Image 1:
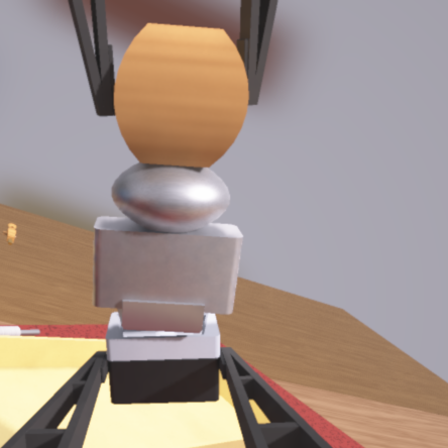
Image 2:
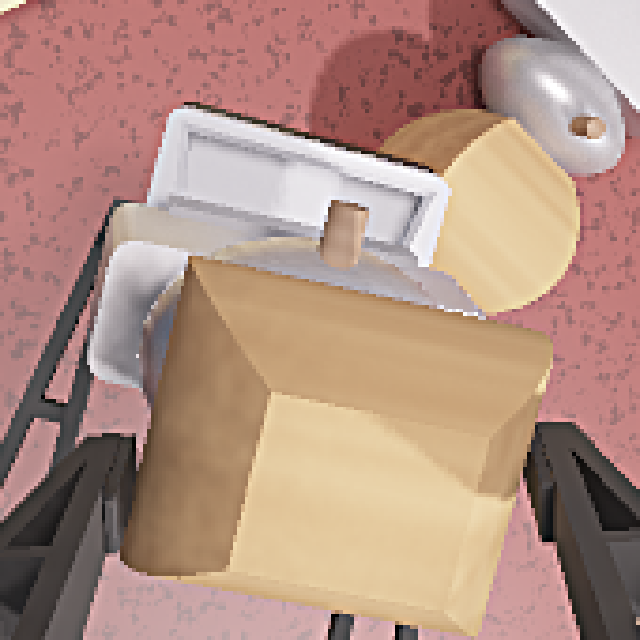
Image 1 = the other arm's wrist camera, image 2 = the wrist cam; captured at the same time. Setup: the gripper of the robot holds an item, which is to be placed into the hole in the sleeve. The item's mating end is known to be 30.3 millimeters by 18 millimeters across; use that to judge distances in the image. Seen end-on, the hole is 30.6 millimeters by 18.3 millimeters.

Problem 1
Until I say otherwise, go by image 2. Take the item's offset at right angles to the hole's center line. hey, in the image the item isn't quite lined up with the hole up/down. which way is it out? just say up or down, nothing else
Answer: down

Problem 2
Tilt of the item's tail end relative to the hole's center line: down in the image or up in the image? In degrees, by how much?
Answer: down, 4°

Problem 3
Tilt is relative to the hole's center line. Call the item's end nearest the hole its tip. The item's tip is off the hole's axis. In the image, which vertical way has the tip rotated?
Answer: Up

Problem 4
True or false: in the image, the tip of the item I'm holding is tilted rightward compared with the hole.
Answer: False

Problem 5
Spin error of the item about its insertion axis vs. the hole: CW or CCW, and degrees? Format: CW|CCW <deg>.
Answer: CCW 2
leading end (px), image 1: (160, 319)
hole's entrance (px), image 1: (162, 323)
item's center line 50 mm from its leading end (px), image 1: (173, 158)
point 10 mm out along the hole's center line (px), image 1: (161, 295)
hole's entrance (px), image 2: (288, 234)
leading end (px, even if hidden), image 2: (271, 288)
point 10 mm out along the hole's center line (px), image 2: (288, 243)
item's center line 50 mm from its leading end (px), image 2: (315, 397)
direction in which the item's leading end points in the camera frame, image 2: [-0.12, -0.18, 0.98]
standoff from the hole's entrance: 4.0 mm
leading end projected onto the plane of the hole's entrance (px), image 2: (271, 284)
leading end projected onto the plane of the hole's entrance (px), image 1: (161, 331)
